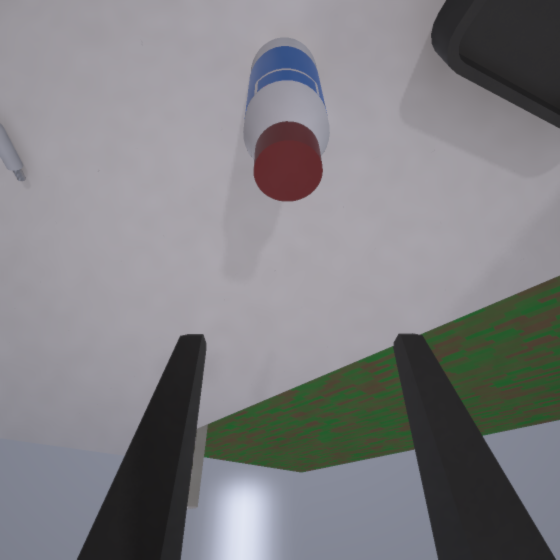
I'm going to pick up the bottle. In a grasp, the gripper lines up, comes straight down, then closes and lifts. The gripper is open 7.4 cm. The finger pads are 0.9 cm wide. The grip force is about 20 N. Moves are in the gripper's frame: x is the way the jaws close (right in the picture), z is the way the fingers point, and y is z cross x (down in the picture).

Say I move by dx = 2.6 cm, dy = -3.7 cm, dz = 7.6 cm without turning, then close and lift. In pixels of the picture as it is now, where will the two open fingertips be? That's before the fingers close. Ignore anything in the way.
[273, 146] and [438, 147]

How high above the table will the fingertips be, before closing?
7.9 cm

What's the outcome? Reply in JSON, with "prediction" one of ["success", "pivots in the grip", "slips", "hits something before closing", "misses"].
{"prediction": "hits something before closing"}

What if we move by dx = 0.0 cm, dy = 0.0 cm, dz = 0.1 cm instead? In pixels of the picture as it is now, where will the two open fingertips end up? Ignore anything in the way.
[205, 336] and [395, 336]

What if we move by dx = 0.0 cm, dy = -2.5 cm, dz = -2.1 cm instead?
[180, 361] and [436, 360]

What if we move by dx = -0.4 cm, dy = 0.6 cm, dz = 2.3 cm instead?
[205, 299] and [372, 299]

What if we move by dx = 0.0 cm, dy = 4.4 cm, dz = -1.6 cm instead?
[216, 416] and [376, 415]

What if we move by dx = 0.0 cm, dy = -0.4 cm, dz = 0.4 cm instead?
[204, 324] and [396, 323]

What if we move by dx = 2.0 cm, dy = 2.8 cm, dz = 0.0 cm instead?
[259, 369] and [422, 368]

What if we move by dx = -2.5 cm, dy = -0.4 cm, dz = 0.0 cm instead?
[136, 333] and [334, 332]

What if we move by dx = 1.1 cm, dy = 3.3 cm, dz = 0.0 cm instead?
[239, 374] and [398, 373]
